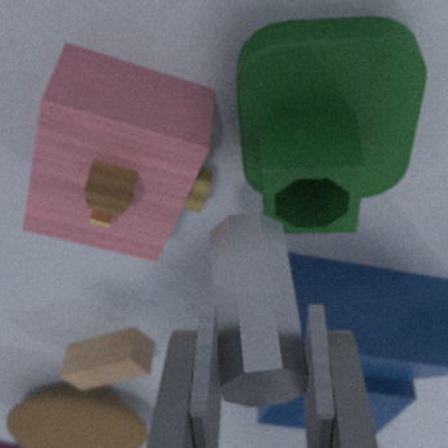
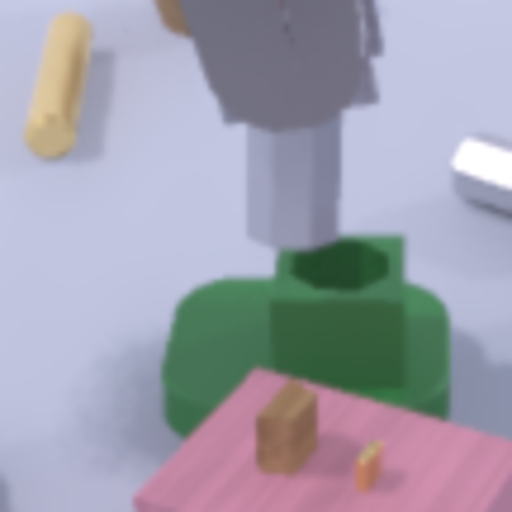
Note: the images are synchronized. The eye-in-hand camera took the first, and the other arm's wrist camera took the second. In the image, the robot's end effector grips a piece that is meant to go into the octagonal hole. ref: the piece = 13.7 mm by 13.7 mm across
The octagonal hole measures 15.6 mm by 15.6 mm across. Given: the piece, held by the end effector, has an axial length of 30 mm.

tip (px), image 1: (246, 236)
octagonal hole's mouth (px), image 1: (311, 204)
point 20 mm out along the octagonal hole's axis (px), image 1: (318, 283)
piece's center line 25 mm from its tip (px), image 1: (261, 359)
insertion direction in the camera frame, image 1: [0.03, -0.73, 0.68]
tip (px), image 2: (292, 230)
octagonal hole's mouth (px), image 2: (340, 264)
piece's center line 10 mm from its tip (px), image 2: (294, 167)
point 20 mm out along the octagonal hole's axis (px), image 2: (339, 152)
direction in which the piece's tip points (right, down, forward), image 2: [-0.02, 0.93, 0.37]
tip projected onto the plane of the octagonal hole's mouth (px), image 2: (294, 308)
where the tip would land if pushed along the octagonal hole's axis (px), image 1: (247, 184)

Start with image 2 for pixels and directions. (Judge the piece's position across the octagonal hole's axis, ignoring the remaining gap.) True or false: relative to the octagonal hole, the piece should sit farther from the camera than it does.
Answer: True

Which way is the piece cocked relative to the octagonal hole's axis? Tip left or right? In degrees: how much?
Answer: left, 2.1 degrees

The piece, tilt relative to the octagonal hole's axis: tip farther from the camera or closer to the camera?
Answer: closer

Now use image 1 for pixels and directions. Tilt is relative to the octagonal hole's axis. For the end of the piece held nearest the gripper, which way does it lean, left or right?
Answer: right

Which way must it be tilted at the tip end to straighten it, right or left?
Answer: right
